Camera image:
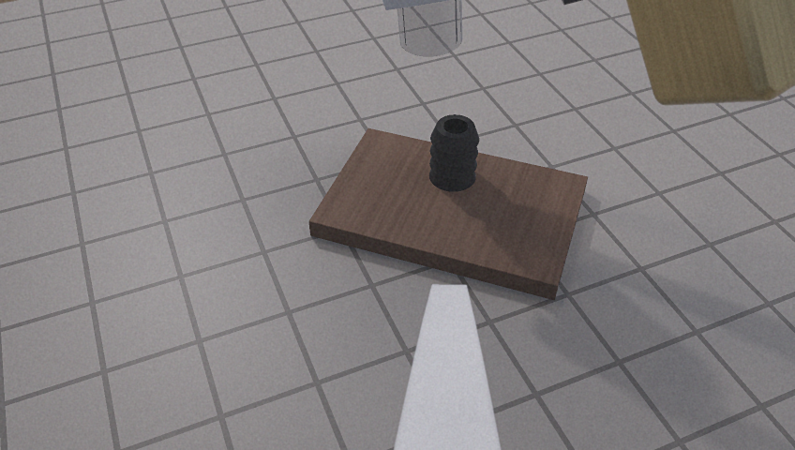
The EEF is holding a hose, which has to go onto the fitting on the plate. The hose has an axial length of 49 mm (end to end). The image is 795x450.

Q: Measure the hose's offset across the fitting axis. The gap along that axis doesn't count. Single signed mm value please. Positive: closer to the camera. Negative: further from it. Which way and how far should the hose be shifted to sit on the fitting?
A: 13
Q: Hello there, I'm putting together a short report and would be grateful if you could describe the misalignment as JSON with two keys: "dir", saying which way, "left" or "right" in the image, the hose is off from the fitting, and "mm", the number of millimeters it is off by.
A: {"dir": "left", "mm": 10}
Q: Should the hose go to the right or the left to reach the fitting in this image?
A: The right
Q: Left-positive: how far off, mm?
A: 10 mm
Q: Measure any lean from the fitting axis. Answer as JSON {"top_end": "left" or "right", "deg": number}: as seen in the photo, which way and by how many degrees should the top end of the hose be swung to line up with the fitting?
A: {"top_end": "right", "deg": 4}
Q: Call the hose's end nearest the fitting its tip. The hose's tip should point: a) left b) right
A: a
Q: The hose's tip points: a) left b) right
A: b
